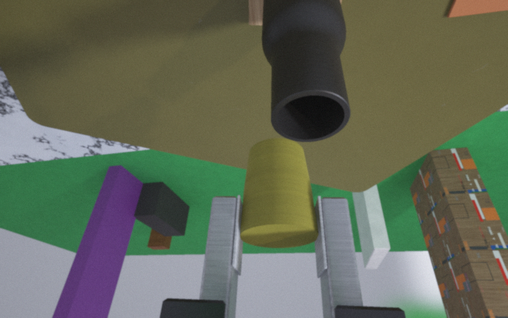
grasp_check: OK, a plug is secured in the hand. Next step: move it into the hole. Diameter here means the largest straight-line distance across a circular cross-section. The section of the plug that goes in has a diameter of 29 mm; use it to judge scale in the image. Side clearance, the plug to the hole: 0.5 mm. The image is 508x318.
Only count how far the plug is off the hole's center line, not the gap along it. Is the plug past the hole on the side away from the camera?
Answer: Yes
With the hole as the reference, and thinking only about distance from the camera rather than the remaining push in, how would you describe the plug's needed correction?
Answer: Closer to the camera
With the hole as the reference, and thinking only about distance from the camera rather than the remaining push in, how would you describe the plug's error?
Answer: Further from the camera than the target
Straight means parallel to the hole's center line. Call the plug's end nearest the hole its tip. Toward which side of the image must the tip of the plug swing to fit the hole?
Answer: Right
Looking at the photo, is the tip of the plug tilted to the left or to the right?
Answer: To the left.
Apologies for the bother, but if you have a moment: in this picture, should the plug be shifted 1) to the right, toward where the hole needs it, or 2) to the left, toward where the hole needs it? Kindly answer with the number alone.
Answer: 1
